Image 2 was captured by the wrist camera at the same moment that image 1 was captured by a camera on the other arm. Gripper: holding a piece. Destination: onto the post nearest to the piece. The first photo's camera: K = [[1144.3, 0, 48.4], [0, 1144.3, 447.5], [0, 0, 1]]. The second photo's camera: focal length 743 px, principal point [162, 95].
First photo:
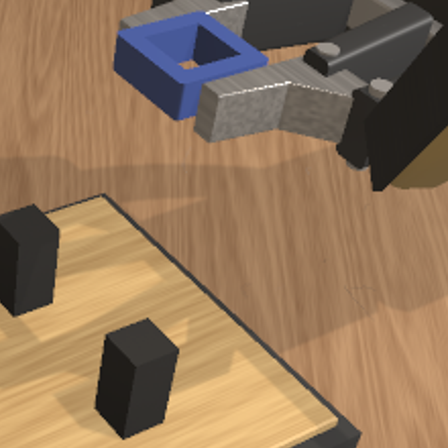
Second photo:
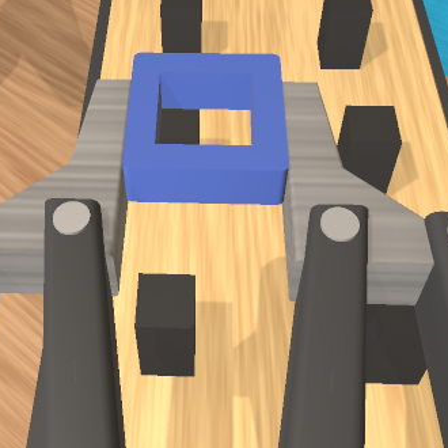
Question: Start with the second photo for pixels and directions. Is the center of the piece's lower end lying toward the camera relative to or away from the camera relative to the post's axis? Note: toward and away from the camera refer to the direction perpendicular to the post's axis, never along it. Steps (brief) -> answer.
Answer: The second photo: lower end at [205, 143], post at [165, 300]
The first photo: lower end at [185, 83], post at [142, 341]
Let g be the gap along the axis, d the offset away from the second photo's camera, and s the offset to the right in the second photo
s ≈ 7.7 mm
In the second photo it looks 22.0 mm out along the axis: 0.47 g + 0.88 d - 0.04 s = 22.0
In the first photo it looks 52.3 mm out along the axis: 0.75 g - 0.48 d + 0.46 s = 52.3
Solving: g = 60.5 mm, d = -7.0 mm
Answer: toward

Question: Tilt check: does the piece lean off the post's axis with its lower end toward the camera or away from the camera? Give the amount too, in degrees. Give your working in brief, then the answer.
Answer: If it were straight, the piece would be seen about 39° from end-on
It's seen about 39° from end-on
Its upper end leans 39 - 39 = 0°
Answer: 0°

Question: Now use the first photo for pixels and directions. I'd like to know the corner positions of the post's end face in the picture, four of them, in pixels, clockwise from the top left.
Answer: [105, 334], [148, 317], [179, 349], [136, 366]

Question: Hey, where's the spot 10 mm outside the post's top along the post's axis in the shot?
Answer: [148, 308]

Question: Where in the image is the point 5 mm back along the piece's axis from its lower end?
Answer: [189, 60]

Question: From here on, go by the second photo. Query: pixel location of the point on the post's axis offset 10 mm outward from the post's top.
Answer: [164, 276]

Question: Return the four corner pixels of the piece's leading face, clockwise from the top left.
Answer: [137, 88], [275, 90], [284, 206], [125, 202]

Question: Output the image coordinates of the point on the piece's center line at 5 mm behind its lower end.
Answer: [205, 121]

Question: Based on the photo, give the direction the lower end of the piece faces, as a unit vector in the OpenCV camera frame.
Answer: [0.03, 0.68, 0.73]

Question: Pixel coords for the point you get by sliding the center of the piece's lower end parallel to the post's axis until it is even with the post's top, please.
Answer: [202, 329]

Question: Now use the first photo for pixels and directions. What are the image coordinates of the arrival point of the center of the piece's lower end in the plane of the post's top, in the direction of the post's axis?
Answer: [144, 313]
